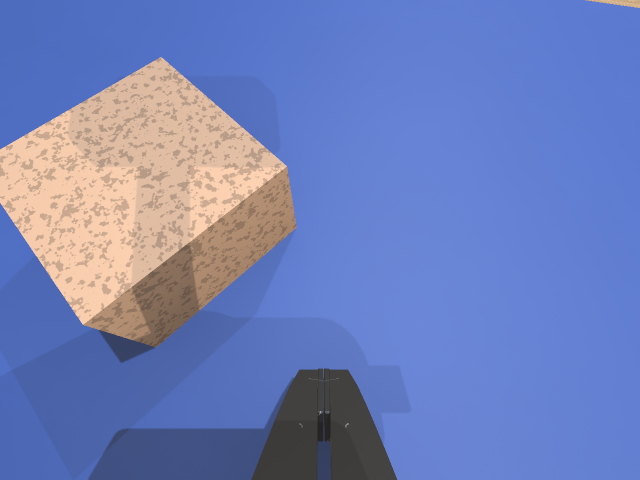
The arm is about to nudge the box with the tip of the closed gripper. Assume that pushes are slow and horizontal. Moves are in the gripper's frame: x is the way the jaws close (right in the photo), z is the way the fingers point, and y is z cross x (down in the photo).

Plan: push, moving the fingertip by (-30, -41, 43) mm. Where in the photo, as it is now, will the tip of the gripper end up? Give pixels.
(250, 227)

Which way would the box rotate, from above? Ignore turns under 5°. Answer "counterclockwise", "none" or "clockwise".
counterclockwise

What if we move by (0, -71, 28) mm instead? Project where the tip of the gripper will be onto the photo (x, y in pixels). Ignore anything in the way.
(322, 158)

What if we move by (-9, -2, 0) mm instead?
(295, 378)

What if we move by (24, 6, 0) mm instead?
(394, 395)
